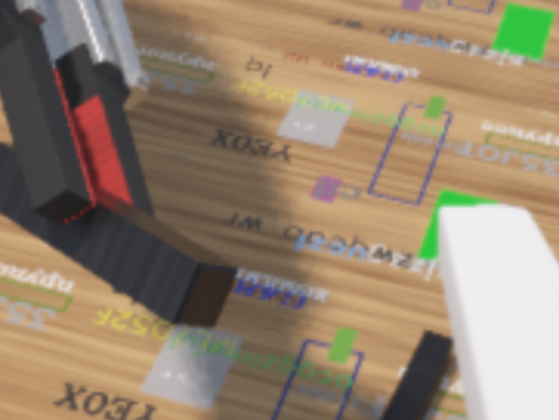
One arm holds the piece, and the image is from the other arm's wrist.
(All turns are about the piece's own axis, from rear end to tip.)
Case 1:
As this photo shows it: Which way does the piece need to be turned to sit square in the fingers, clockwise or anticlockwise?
Clockwise
